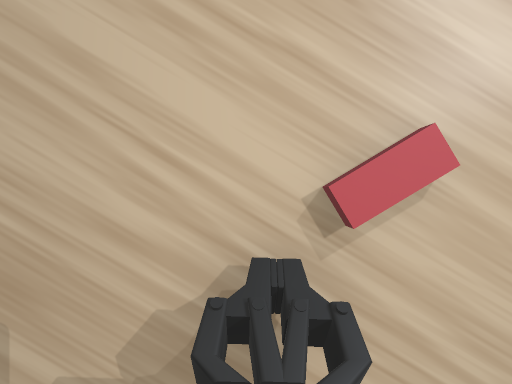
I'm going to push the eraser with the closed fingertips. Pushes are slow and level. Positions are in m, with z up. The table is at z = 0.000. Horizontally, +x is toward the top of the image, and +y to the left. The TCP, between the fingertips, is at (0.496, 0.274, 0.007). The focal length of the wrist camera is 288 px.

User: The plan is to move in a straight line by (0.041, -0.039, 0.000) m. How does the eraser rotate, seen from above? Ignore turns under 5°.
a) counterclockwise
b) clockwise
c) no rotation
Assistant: b

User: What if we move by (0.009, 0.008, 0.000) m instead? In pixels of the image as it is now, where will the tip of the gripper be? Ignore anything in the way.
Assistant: (257, 251)
